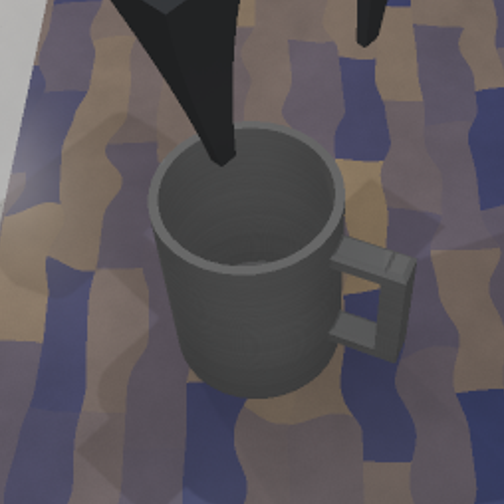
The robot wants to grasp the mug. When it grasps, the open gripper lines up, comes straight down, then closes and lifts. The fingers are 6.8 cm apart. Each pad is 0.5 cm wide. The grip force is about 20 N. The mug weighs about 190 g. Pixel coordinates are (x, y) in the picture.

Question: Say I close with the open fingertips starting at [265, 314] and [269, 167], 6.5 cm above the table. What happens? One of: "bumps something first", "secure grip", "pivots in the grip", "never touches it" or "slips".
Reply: bumps something first
